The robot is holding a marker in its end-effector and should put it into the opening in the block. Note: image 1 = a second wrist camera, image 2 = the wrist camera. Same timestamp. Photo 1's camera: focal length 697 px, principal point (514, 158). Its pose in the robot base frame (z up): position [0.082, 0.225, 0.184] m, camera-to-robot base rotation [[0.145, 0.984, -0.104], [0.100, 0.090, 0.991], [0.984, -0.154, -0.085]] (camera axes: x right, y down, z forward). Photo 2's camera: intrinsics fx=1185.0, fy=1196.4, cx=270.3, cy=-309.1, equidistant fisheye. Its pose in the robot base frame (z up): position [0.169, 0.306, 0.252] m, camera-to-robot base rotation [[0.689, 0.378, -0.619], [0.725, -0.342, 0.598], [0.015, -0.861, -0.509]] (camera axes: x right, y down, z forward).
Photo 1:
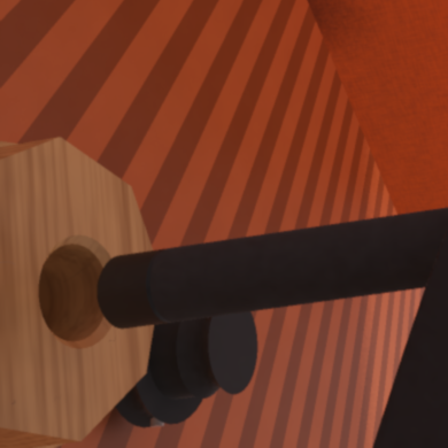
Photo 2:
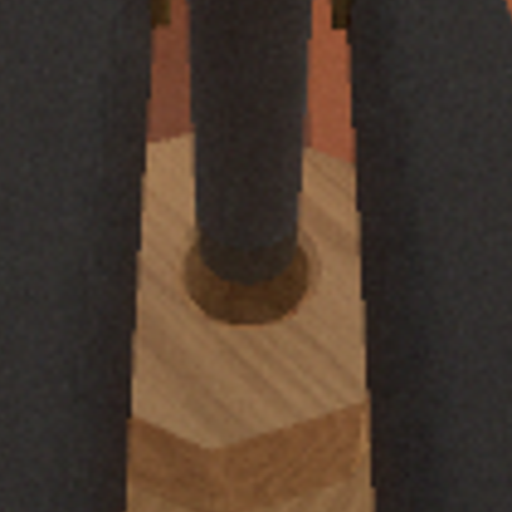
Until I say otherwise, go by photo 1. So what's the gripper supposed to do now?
It's lined up and straight, so slide it straight in.
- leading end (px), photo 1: (119, 292)
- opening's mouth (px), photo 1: (82, 290)
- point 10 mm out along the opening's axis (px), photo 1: (120, 285)
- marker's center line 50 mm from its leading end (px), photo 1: (317, 264)
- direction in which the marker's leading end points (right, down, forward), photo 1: [-0.99, 0.15, 0.08]
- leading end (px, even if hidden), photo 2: (247, 245)
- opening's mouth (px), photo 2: (246, 266)
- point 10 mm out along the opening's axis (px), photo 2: (246, 237)
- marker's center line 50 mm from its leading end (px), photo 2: (249, 62)
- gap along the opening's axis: 10.5 mm
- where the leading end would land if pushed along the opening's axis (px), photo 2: (247, 275)
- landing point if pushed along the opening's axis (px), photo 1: (78, 298)
